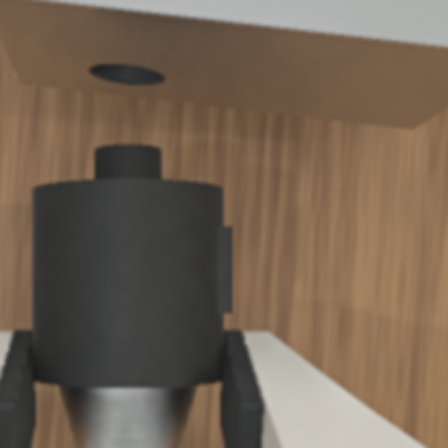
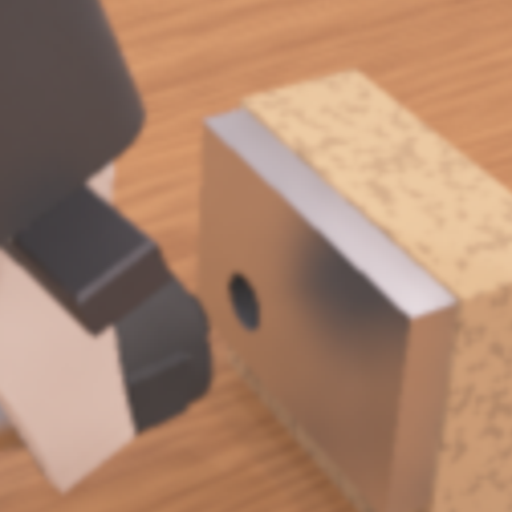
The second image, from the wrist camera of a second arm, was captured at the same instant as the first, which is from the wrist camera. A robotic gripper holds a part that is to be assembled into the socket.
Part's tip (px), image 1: (128, 149)
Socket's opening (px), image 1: (126, 74)
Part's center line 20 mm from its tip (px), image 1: (128, 308)
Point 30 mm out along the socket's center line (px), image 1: (99, 309)
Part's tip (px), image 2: (194, 316)
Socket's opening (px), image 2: (244, 301)
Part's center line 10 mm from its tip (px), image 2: (140, 340)
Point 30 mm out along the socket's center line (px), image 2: (70, 355)
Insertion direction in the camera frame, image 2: [0.90, -0.24, 0.35]
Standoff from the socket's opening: 9.6 mm
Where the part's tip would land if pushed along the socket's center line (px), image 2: (248, 299)
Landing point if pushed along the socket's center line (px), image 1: (136, 73)
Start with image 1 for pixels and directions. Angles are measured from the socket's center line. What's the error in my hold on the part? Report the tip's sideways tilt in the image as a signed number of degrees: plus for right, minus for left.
-7°
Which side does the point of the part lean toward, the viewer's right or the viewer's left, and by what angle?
The viewer's left, 7°
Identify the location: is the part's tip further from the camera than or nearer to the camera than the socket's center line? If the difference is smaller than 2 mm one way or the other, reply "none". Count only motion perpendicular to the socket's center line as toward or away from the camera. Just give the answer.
none
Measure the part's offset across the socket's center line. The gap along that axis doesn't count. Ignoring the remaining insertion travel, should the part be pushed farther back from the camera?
Yes.
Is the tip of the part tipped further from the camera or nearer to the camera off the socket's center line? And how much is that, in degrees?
1° nearer
